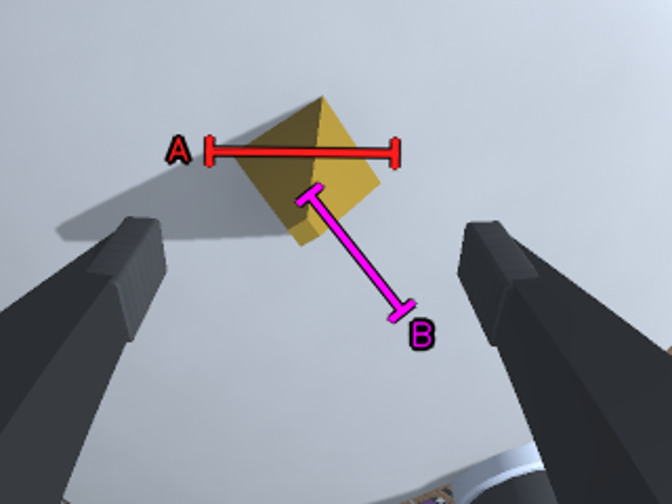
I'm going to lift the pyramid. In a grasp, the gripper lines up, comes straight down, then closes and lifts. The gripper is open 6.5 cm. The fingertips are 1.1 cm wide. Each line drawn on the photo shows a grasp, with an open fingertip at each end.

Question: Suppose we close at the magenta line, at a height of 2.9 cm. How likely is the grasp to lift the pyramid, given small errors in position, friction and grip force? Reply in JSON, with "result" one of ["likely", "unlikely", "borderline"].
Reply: {"result": "unlikely"}
